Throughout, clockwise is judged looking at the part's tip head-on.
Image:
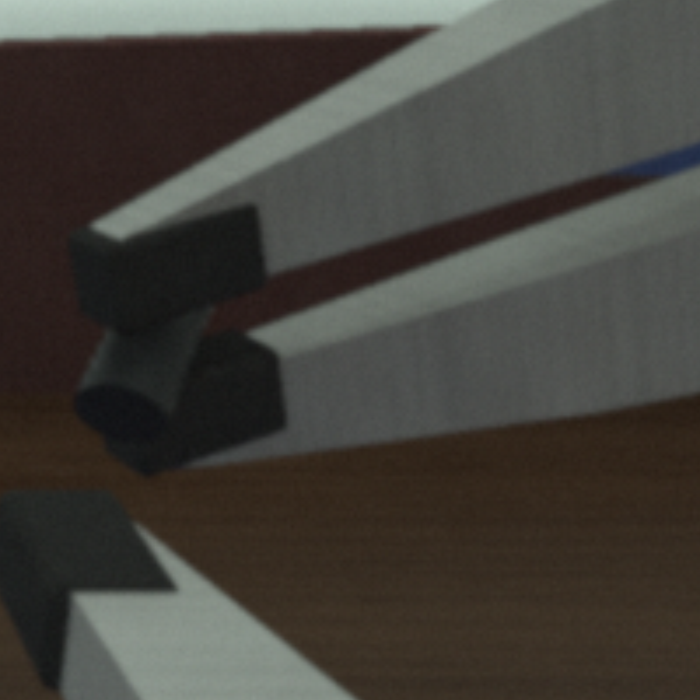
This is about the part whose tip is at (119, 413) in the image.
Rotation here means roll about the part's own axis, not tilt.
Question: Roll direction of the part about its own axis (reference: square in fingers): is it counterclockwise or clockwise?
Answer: Clockwise
